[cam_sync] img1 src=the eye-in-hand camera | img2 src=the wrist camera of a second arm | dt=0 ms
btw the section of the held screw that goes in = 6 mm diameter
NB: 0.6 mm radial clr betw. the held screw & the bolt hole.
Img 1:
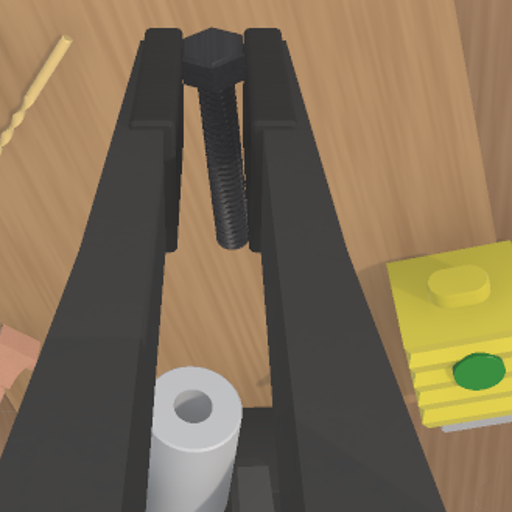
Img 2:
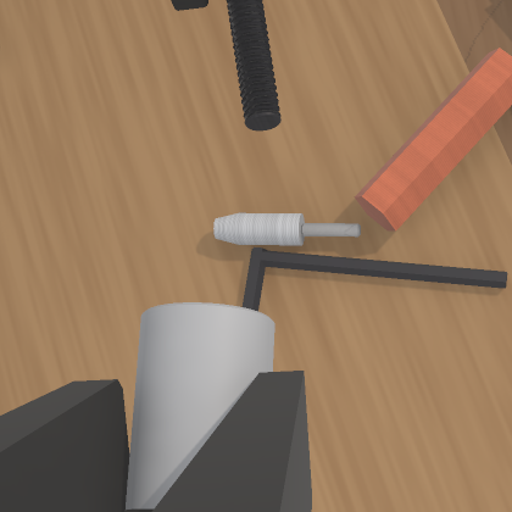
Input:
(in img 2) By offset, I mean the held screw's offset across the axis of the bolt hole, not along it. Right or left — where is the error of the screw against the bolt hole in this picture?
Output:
Right
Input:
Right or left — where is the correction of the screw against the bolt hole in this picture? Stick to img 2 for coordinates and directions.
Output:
Left
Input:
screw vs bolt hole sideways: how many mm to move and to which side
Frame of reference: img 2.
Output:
6.4 mm, left
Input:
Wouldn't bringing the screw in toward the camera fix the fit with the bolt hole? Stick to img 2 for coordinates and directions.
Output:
Yes
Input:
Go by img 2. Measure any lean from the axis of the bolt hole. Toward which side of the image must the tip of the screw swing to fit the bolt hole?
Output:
Left
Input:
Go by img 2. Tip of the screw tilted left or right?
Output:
Right
